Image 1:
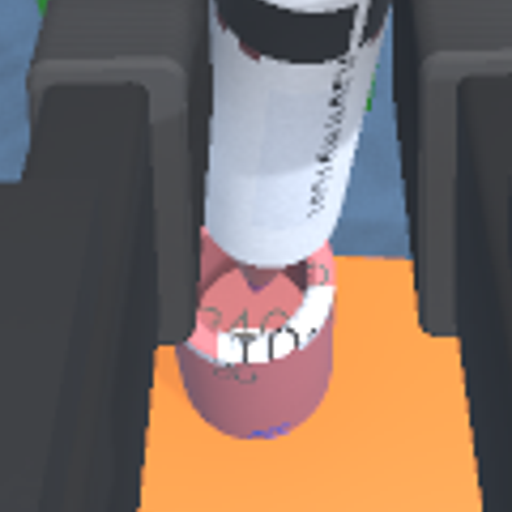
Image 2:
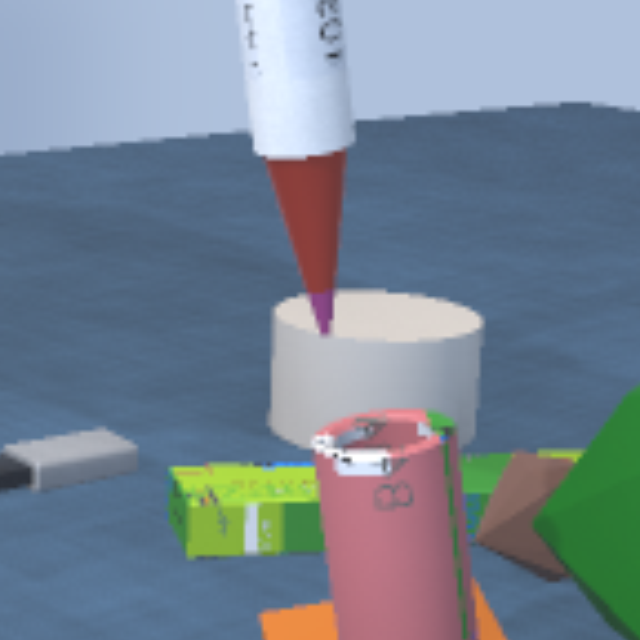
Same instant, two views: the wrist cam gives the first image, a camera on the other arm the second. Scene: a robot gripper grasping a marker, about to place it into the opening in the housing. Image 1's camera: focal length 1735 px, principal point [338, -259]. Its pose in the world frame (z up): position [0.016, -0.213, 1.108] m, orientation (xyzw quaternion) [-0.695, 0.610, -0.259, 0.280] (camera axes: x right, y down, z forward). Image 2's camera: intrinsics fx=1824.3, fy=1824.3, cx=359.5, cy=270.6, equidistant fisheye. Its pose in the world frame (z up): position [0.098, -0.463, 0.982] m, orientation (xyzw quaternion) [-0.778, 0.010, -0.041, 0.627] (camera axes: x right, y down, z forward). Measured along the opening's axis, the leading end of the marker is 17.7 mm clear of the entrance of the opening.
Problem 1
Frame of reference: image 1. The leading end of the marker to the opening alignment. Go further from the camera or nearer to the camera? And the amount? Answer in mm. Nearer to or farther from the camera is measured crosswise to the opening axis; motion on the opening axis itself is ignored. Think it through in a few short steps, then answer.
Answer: Image 1: leading end at [256, 286], opening at [247, 273]
Image 2: leading end at [326, 334], opening at [383, 431]
Let g be the gap along the axis, d the offset away from image 1's camera, and s the offset to the right in image 1
s ≈ 0.9 mm
In image 1 it looks -1.6 mm out along the axis: 0.31 g + 0.95 d - 0.01 s = -1.6
In image 2 it looks 15.8 mm out along the axis: 0.95 g + 0.09 d - 0.31 s = 15.8
Solving: g = 17.6 mm, d = -7.4 mm
Answer: 7.4 mm further
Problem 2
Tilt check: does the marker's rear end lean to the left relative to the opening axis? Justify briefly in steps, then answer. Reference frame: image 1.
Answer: Leading end at [256, 286]
50 mm back along its center line: [281, 121]
If it were straight, that would be at [241, 121]
The difference has a component of 40.0 px to the right
At about 10.41 px/mm, that's 40.0 / 10.41 = 3.8 mm
Its rear end leans asin(3.8 / 50) = 4° that way, so its leading end points to the left
Answer: No
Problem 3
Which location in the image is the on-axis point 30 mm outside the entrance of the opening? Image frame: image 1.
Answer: [239, 189]
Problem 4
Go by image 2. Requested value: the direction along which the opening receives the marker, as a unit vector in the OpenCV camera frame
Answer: [0.12, 0.97, 0.23]
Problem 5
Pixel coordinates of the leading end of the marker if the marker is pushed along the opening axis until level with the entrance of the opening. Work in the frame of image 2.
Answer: [339, 443]
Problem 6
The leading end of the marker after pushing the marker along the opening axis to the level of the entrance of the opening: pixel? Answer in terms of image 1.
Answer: [260, 330]
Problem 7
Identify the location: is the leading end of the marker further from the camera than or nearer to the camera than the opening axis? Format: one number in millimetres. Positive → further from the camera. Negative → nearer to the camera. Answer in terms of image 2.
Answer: -3.0
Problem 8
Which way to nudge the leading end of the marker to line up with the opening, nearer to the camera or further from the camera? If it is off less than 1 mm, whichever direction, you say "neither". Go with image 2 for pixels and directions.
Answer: Further
